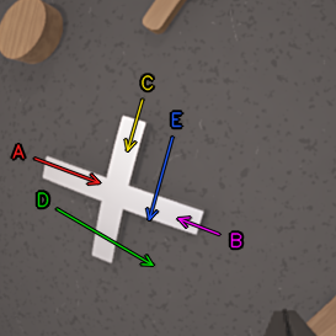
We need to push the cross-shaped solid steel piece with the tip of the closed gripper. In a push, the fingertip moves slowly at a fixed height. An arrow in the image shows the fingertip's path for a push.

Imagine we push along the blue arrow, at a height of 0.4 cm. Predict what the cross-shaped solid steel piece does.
It slides, and turns clockwise by about 20° (seen from above).
